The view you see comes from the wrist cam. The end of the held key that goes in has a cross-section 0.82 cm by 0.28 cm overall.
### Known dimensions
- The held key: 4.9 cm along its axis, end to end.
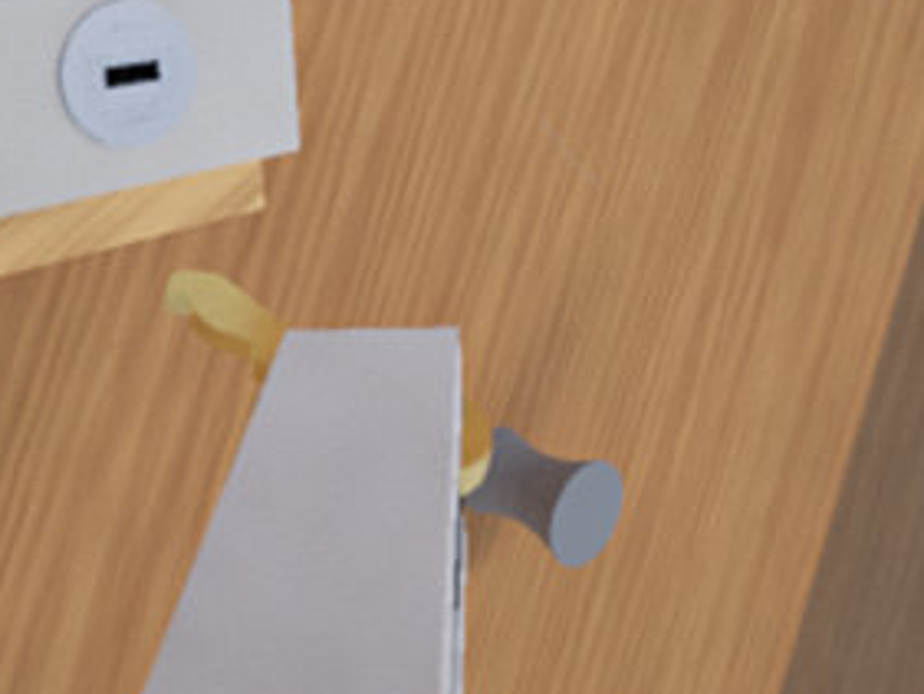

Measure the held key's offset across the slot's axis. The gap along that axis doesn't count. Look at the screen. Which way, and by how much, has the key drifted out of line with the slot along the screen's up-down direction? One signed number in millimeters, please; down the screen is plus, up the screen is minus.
+23.9 mm
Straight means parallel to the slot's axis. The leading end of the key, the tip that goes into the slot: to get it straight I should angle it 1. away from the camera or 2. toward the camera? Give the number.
1
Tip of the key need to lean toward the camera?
No
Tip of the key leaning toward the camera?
Yes
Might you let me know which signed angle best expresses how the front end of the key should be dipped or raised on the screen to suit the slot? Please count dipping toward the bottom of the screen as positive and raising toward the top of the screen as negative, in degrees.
+12.1°
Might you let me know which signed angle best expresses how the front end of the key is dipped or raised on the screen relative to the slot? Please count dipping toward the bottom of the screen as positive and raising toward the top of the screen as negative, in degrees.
-12.1°
